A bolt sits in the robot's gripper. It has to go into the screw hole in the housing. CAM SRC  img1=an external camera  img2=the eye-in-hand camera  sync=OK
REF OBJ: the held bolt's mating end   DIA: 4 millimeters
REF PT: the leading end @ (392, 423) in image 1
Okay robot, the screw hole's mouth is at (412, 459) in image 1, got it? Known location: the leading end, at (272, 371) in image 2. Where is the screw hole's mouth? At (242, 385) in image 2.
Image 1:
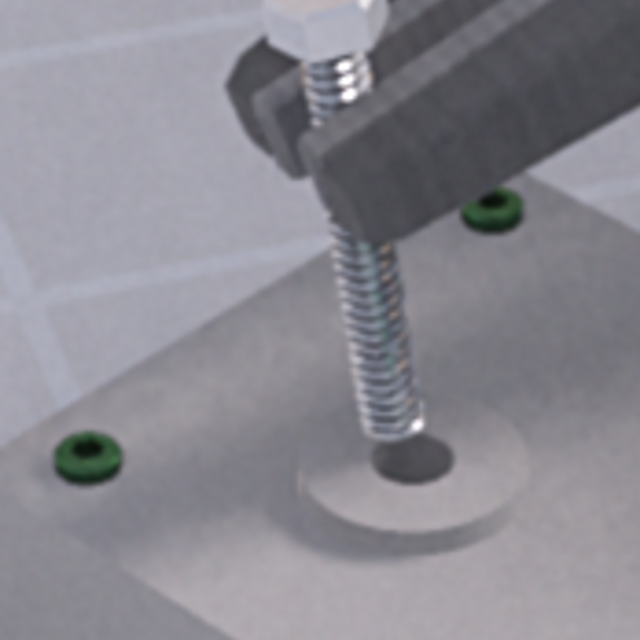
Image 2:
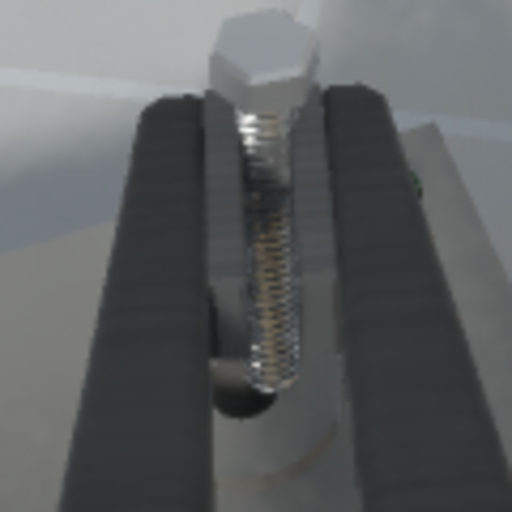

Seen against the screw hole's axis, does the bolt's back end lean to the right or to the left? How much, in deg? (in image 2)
right, 3.4 degrees
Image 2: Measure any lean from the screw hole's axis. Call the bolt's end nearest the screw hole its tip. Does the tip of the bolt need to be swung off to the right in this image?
Yes.
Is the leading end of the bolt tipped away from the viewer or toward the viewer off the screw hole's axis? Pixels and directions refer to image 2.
toward
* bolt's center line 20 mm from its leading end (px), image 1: (350, 159)
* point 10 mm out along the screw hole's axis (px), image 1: (411, 328)
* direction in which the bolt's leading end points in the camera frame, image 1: [0.12, 0.79, 0.60]
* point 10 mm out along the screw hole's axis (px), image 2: (232, 306)
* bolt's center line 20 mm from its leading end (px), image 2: (267, 176)
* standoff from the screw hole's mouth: 1.4 mm
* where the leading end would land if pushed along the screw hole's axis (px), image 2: (273, 382)
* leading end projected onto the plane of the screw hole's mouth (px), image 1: (393, 441)
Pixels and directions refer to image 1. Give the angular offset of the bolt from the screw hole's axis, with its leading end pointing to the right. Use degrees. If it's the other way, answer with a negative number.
6.9
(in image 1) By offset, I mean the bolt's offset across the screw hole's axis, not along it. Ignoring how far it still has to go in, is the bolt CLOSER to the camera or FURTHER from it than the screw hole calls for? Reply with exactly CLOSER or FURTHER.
FURTHER
